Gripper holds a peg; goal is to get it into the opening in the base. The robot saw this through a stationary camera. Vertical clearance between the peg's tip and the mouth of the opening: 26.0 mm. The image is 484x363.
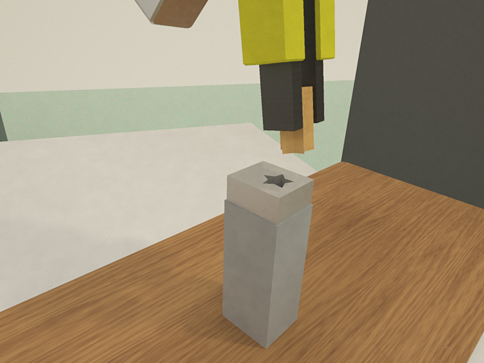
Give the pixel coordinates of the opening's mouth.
(277,180)

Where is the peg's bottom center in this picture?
(296,150)

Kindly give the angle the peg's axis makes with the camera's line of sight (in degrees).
78 degrees

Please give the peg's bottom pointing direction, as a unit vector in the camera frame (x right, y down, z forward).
[0.08, 0.95, 0.29]

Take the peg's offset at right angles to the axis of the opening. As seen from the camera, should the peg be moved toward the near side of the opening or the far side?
far

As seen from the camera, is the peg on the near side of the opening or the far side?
near

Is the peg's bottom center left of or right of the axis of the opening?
Right

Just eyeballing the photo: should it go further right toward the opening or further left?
It should go further left.

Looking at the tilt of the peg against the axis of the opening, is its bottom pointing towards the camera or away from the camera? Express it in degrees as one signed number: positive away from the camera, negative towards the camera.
-8

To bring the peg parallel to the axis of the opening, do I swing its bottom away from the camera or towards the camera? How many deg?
Away, 8 degrees

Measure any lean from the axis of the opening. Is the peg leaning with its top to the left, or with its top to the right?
Top to the left

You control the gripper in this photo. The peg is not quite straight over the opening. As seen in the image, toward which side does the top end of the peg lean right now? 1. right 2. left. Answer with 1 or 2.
2
